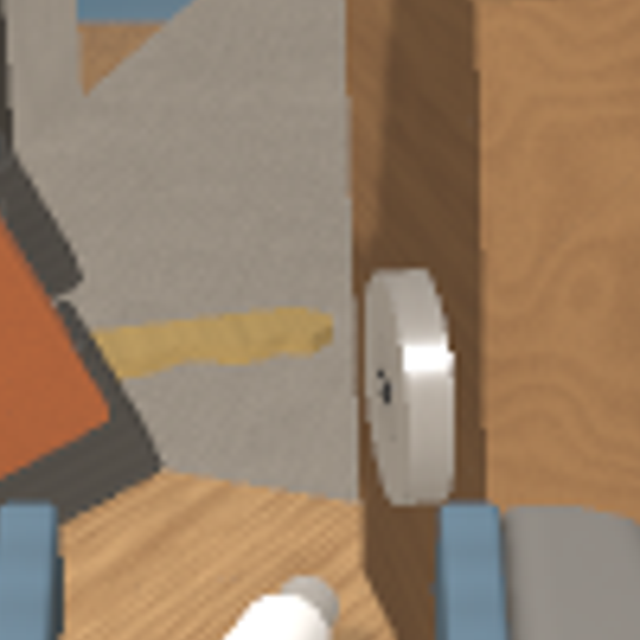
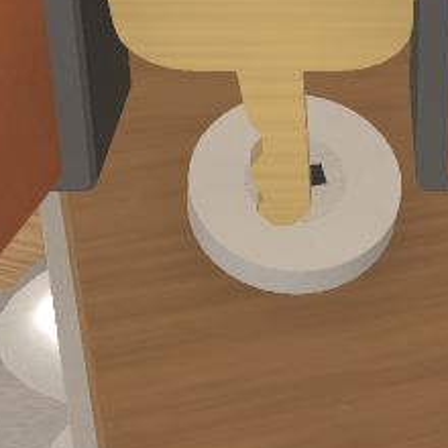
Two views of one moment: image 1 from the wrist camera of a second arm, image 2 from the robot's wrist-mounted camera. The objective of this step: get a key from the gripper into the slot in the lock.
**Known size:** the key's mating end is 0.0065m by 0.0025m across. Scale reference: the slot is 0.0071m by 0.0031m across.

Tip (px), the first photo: [330, 328]
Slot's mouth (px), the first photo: [385, 389]
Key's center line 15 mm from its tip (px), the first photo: [195, 345]
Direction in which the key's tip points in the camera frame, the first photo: [0.96, -0.11, 0.25]
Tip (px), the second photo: [283, 216]
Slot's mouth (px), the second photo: [295, 178]
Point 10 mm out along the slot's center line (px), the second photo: [302, 128]
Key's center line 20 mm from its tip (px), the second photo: [273, 110]
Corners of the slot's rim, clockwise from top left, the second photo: [264, 172], [321, 163], [327, 183], [270, 193]
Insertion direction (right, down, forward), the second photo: [-0.12, 0.66, 0.74]
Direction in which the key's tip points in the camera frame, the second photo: [0.00, 0.64, 0.77]
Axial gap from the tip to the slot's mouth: 6.6 mm
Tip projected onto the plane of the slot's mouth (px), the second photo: [279, 247]
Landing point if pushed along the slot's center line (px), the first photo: [390, 323]
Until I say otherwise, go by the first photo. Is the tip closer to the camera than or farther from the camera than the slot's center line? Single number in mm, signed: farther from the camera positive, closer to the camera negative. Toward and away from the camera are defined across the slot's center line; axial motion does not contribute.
-6.9
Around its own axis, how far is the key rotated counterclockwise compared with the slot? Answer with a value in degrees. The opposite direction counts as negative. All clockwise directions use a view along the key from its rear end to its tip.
-16
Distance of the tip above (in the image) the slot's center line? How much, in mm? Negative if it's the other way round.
7.1
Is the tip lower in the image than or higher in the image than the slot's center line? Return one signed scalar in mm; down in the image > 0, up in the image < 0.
-7.1
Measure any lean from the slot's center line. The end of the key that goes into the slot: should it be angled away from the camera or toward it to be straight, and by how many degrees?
Toward the camera, 7°
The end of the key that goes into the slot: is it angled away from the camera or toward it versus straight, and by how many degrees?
Away from the camera, 7°
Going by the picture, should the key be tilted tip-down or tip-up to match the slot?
tip-down
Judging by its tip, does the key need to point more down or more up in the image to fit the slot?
down
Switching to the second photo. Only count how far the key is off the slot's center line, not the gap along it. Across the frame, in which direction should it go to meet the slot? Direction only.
right
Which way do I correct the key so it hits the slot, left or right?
right
